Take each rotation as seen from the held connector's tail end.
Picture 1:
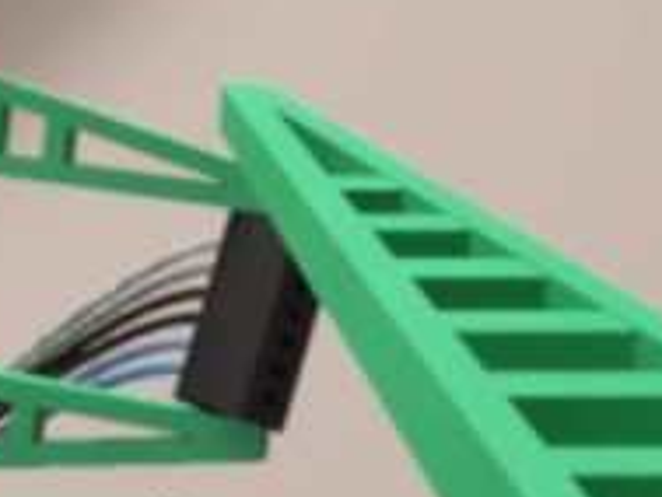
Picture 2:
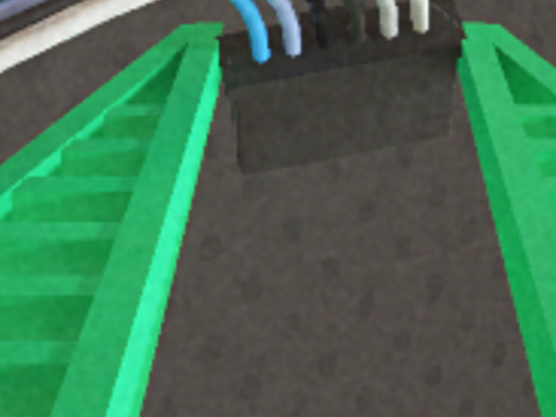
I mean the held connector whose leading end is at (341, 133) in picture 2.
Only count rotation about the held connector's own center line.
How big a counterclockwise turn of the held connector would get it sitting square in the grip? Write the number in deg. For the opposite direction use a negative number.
-12.7
